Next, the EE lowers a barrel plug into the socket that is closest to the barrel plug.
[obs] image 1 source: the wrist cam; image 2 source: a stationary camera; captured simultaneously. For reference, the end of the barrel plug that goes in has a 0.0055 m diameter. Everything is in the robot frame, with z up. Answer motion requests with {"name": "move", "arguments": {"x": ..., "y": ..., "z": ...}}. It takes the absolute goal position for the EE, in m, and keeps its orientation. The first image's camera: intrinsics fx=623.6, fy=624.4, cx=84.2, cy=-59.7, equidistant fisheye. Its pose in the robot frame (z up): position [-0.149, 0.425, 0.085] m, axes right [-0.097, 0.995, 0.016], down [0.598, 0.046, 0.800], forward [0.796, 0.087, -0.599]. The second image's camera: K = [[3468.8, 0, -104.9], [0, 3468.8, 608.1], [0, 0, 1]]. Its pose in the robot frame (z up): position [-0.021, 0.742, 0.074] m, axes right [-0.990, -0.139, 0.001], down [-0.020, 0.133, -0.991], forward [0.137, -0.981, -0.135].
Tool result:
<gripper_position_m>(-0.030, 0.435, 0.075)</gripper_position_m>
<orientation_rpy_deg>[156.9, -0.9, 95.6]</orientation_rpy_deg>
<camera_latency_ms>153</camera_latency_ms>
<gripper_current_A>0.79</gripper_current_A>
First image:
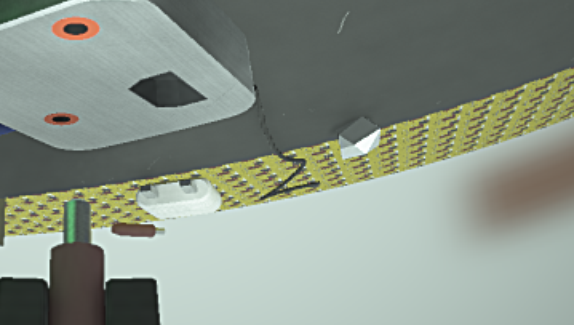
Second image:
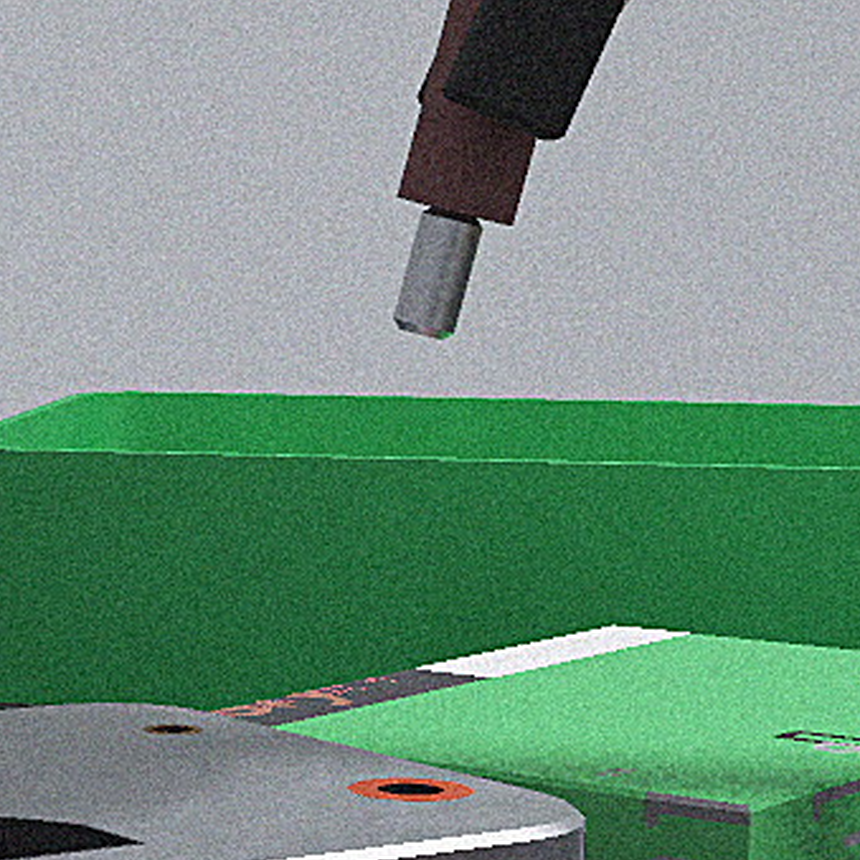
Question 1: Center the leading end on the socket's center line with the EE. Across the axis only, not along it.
{"name": "move", "arguments": {"x": -0.030, "y": 0.435, "z": 0.075}}
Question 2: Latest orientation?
[156.9, -0.9, 95.6]
